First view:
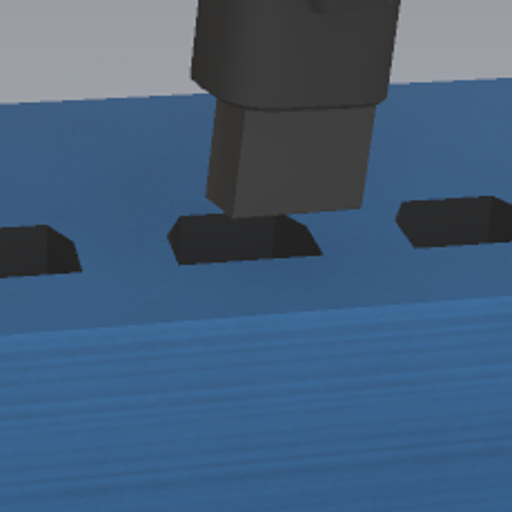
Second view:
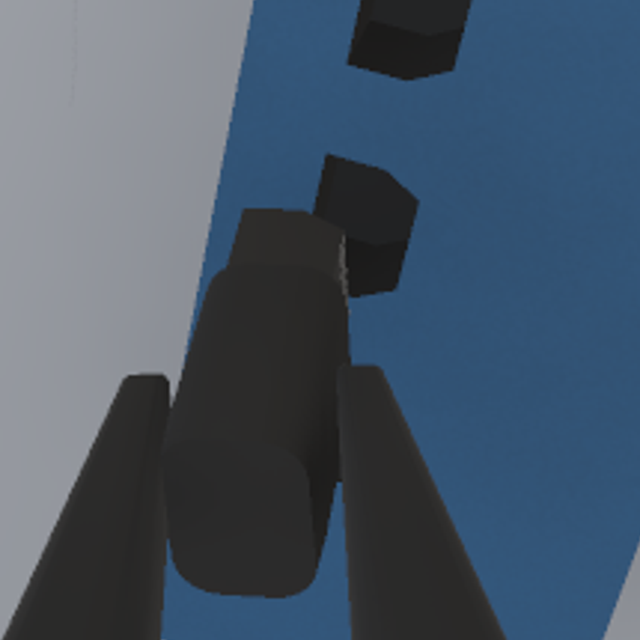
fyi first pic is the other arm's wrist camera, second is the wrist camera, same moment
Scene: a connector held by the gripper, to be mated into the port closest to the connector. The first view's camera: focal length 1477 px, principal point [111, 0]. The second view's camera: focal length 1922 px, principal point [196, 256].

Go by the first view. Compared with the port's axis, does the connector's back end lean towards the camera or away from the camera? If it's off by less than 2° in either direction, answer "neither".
Away
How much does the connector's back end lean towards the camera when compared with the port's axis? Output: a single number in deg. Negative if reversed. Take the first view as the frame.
-8
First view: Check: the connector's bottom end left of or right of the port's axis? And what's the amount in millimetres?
Right, 3.6 mm
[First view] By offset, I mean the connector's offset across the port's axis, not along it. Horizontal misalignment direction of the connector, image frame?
right
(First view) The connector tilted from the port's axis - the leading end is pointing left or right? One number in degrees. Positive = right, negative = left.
-3
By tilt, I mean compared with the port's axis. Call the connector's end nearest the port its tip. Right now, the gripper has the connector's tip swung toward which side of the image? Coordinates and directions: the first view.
Left
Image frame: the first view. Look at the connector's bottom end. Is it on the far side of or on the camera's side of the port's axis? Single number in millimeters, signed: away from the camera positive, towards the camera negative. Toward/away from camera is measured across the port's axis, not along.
-3.9
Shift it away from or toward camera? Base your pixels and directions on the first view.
Away
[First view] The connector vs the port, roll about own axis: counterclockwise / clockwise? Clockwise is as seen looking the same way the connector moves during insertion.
Counterclockwise
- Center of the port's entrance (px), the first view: [239, 235]
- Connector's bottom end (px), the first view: [273, 197]
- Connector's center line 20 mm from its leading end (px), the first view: [296, 22]
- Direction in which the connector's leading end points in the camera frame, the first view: [-0.09, 0.97, 0.23]
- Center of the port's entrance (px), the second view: [359, 232]
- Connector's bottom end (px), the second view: [298, 270]
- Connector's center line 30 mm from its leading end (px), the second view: [253, 458]
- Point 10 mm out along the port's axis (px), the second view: [339, 277]
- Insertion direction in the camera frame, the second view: [0.28, -0.48, 0.83]
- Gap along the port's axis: 7.4 mm
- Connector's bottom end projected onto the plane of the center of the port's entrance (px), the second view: [313, 237]
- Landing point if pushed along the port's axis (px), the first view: [269, 255]
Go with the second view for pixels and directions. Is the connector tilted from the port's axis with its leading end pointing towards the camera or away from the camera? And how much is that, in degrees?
Towards, 4°
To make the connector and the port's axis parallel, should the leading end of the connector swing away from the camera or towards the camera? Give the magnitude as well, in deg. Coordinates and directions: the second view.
Away, 4°
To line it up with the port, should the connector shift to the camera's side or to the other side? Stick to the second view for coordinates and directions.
the camera's side
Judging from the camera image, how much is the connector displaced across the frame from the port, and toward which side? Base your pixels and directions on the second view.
4.3 mm toward the left
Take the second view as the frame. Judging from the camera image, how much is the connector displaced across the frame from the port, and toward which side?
4.3 mm toward the left
